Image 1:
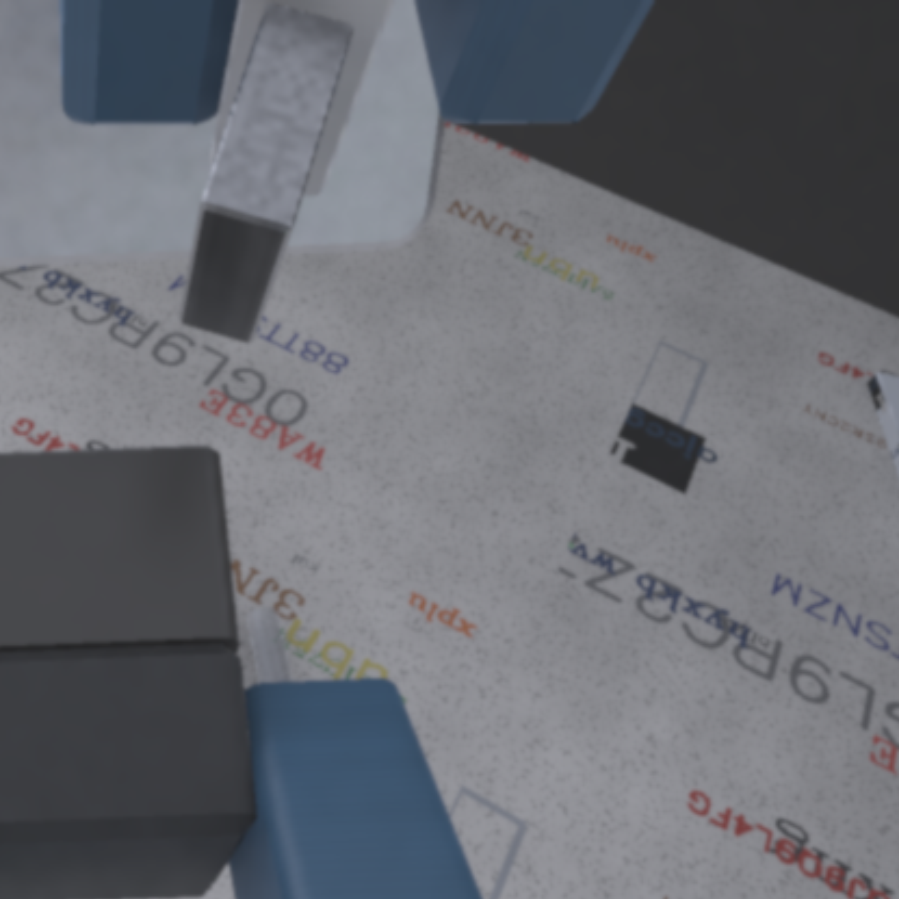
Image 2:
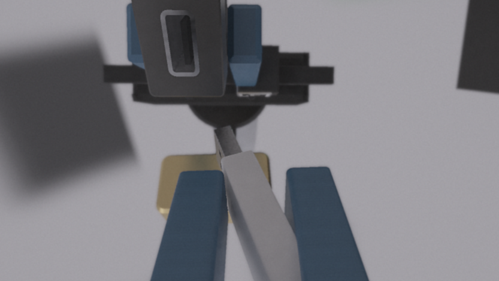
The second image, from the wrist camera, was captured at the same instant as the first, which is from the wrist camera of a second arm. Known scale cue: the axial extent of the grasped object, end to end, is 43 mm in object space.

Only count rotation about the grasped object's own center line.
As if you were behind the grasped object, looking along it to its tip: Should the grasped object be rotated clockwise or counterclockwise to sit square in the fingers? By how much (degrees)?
Counterclockwise, 2°
